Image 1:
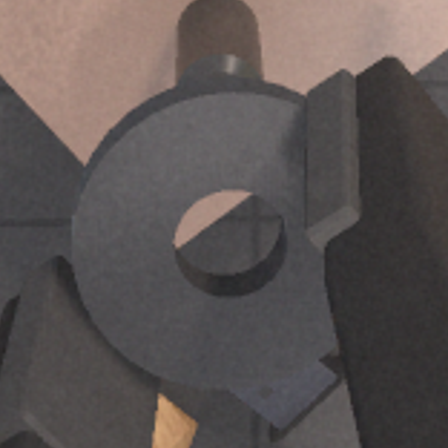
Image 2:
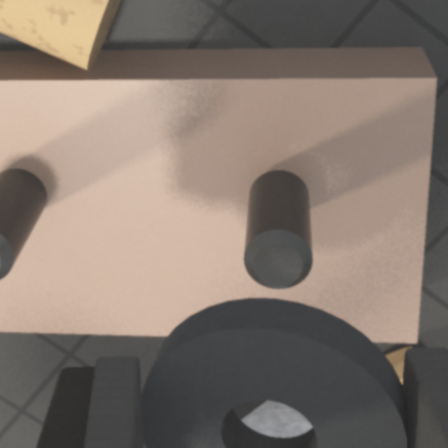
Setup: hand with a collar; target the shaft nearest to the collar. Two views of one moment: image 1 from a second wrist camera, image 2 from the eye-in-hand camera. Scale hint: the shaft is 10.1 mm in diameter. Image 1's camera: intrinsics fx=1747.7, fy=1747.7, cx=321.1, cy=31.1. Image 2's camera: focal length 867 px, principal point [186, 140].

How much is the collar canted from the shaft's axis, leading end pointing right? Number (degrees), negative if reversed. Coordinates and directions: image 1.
-4
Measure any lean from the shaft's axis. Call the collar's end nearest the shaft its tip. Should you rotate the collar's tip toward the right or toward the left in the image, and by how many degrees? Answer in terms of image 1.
Toward the right, 4°
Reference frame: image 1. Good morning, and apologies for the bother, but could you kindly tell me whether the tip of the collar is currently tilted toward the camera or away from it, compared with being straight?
Away
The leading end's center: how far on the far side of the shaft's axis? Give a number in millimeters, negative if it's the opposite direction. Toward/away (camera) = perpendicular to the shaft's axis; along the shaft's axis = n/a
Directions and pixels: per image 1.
0.0
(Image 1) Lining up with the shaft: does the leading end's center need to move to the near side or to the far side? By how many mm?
0.0 mm
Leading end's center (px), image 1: [226, 223]
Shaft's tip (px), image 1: [220, 101]
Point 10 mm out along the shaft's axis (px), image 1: [222, 138]
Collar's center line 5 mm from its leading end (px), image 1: [230, 242]
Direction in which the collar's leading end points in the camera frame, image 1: [-0.14, -0.24, 0.96]
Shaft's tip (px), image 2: [278, 265]
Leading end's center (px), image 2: [275, 402]
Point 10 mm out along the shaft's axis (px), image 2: [277, 304]
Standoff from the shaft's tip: 29.7 mm
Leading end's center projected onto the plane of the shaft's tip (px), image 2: [277, 265]
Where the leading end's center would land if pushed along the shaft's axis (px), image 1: [221, 101]
